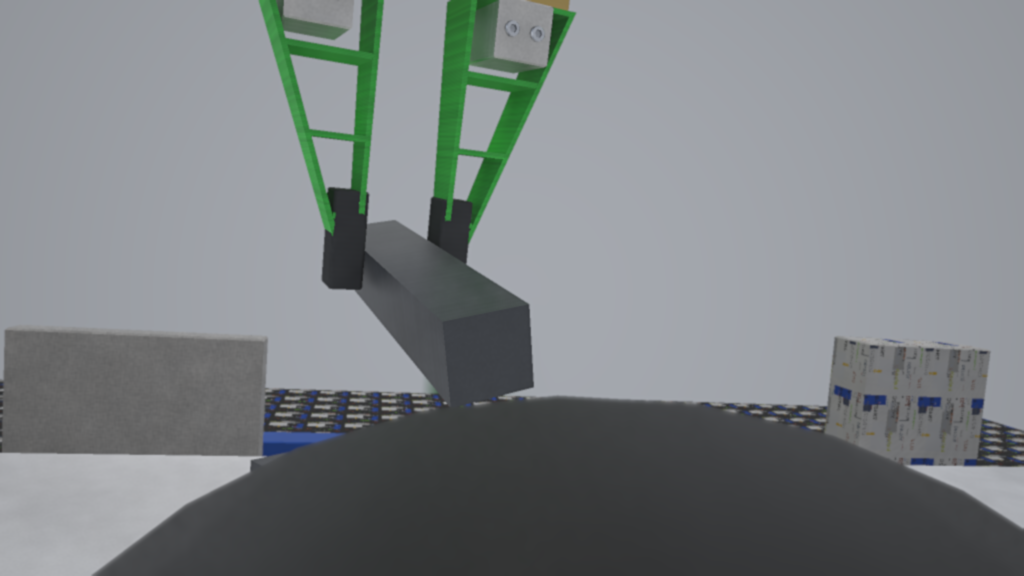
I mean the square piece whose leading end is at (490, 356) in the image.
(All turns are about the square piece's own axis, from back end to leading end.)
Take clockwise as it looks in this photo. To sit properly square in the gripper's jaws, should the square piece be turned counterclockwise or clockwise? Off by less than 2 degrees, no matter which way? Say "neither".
Clockwise
